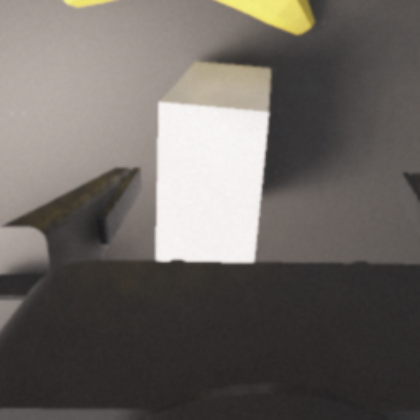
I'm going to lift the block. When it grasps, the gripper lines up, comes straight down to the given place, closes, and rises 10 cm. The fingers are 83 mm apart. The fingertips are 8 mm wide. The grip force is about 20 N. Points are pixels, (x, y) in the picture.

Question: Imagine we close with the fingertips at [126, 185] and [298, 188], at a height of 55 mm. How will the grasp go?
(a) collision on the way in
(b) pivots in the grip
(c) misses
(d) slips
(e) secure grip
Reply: e
